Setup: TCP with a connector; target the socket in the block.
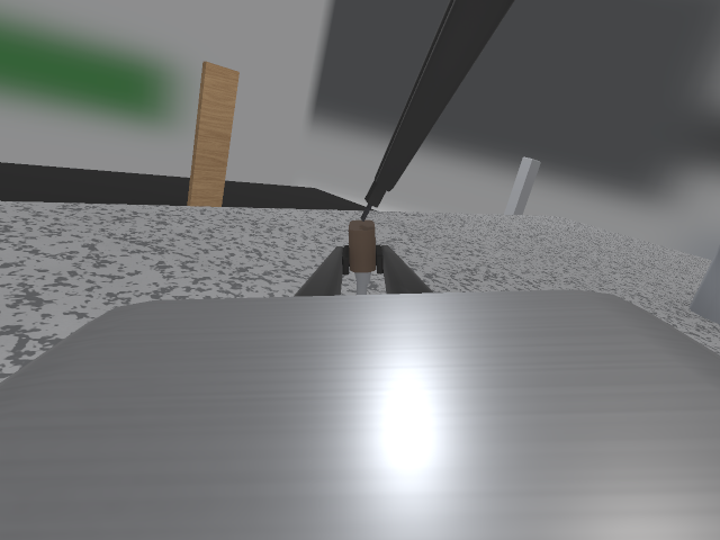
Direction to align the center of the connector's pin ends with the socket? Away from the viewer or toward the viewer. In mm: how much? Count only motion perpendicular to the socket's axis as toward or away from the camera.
Unclear from this view: probably between 12 mm toward and 2 mm toward. I'd look again from closer, or from another side.
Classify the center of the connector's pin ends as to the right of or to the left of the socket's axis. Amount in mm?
0 mm
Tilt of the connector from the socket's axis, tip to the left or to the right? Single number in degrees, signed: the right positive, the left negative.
-29
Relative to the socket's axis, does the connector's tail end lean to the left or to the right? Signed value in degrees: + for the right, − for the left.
29
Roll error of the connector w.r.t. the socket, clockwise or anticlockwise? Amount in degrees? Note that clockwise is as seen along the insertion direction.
Can't tell exactly from this view: probably between 10° clockwise and 35° anticlockwise. I'd look again from closer, or from another side.
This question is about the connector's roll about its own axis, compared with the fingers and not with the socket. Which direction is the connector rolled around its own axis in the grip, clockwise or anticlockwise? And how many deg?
Hard to tell from this view: probably between 0° and 45° anticlockwise. A closer look or another angle would help.
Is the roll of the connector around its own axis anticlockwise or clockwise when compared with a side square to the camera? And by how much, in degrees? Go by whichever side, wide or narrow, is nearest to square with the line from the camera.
Hard to tell from this view: probably between 7° clockwise and 38° anticlockwise. I'd look again from closer, or from another side.
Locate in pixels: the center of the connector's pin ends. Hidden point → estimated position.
[362, 220]
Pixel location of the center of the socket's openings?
[361, 227]
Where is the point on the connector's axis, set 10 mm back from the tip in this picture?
[374, 197]
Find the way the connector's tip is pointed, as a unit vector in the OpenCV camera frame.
[-0.46, 0.85, 0.24]
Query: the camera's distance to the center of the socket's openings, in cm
16.2 cm
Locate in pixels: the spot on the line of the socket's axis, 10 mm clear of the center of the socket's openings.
[361, 200]
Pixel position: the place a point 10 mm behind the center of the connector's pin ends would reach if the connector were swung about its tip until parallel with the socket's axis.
[361, 194]
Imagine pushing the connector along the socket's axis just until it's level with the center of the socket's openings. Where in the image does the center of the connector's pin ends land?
[362, 224]
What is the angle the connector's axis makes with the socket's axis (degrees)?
29°
